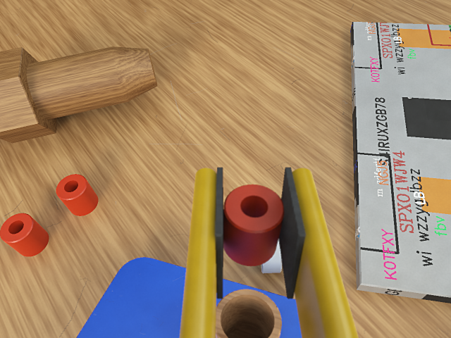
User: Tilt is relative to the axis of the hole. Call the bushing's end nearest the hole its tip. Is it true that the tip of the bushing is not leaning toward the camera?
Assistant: Yes
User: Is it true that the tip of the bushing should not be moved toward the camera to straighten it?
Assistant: No
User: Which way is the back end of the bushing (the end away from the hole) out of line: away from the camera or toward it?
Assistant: Toward it
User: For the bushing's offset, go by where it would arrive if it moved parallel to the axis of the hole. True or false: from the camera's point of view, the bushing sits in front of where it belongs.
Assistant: False
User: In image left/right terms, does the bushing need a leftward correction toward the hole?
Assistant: No
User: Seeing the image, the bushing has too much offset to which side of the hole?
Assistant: The left
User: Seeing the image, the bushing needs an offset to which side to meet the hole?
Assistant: The right
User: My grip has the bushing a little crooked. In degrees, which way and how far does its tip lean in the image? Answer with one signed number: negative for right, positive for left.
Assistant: 2°
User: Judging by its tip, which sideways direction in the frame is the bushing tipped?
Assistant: Left
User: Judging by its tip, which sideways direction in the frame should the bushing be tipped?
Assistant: Right
